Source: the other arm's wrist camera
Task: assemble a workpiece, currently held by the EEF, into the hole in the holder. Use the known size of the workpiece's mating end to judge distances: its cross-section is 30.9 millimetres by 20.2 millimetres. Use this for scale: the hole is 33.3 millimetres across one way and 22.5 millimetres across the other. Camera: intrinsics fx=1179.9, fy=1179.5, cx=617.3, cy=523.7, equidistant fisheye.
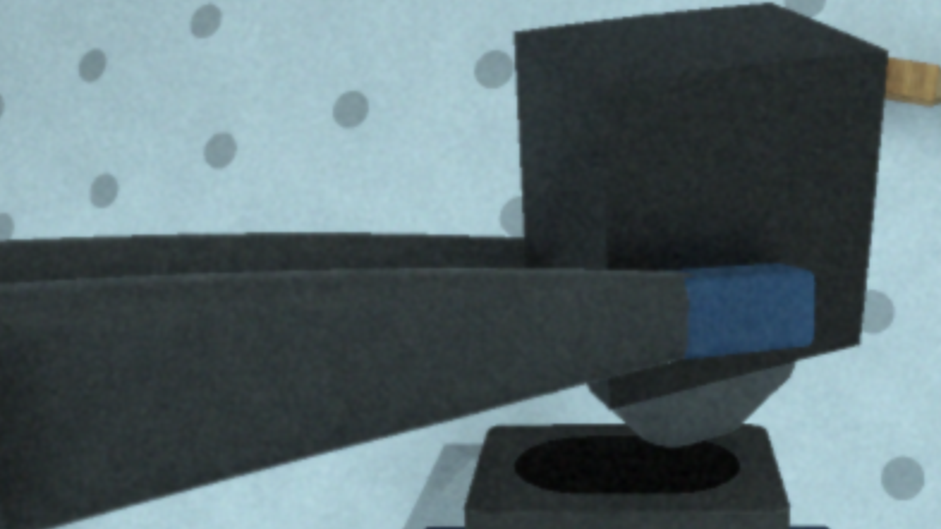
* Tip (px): (689, 420)
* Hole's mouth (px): (627, 463)
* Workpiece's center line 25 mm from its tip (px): (693, 264)
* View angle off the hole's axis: 68 degrees
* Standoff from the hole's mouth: 6.6 mm
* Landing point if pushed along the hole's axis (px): (688, 462)
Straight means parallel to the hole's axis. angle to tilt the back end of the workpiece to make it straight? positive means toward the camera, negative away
-13°
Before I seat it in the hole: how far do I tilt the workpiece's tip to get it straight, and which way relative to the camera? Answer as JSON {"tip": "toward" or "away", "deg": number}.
{"tip": "toward", "deg": 13}
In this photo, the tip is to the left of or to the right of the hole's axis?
Right
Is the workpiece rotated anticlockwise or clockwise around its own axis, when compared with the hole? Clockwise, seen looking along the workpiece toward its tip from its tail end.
Anticlockwise
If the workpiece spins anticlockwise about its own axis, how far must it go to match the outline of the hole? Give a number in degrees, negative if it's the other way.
-26
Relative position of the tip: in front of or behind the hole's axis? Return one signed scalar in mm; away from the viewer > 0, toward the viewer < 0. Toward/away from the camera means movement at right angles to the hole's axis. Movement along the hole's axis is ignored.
0.7
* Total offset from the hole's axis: 9.1 mm
